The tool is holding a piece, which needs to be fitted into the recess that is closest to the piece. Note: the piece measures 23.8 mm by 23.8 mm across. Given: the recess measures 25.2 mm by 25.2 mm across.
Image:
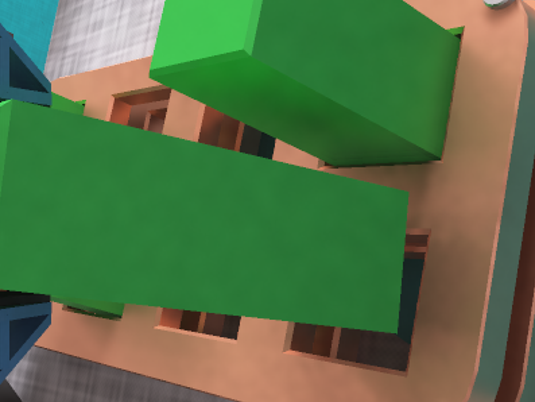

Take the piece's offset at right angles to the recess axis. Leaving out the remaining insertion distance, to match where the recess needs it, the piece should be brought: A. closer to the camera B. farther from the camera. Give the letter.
B
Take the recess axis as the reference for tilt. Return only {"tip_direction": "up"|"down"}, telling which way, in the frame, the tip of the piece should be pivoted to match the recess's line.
{"tip_direction": "down"}
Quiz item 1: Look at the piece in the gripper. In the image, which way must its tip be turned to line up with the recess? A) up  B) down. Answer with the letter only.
B
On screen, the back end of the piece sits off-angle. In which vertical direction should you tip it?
Up
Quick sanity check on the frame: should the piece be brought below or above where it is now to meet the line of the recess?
Below
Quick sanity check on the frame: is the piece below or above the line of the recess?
Above
